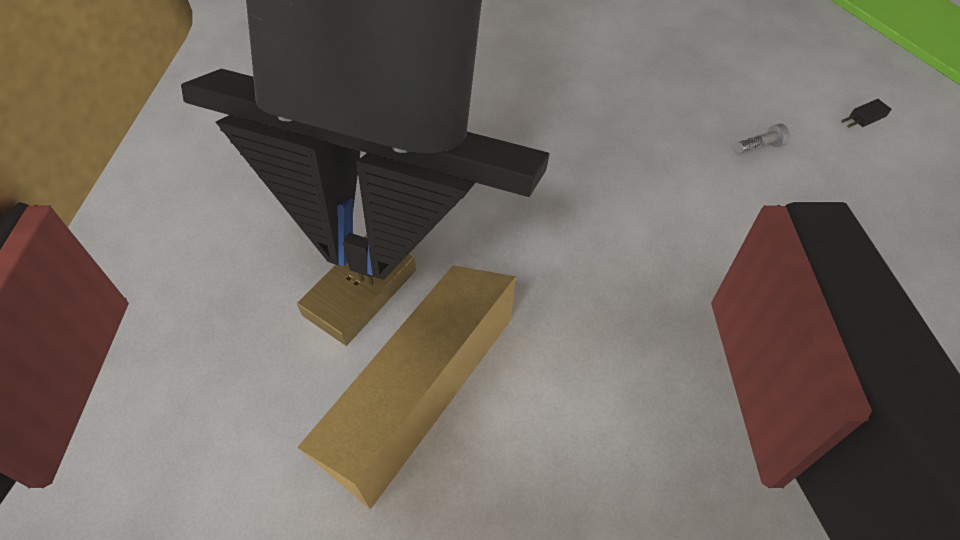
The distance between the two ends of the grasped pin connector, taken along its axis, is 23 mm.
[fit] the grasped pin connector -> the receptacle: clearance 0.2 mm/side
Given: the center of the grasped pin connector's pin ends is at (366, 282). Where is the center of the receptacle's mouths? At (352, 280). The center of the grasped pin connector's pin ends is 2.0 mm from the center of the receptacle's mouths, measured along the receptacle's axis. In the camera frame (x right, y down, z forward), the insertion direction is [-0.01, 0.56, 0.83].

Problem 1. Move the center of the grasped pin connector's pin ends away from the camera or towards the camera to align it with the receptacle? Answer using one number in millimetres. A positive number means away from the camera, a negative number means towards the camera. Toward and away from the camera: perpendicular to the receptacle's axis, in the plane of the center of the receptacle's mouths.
3.5
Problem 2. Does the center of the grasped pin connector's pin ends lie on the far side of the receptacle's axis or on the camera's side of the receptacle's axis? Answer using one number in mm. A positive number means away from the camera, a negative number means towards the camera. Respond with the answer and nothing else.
-3.5
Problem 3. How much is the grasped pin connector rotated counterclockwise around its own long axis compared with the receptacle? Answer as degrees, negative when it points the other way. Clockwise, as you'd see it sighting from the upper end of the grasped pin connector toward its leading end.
14
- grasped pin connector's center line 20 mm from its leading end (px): (358, 247)
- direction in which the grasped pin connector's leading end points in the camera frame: [-0.03, 0.57, 0.82]
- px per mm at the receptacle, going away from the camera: 2.4
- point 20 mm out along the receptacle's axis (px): (342, 246)
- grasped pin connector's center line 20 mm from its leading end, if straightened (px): (357, 247)
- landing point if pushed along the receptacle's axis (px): (367, 285)
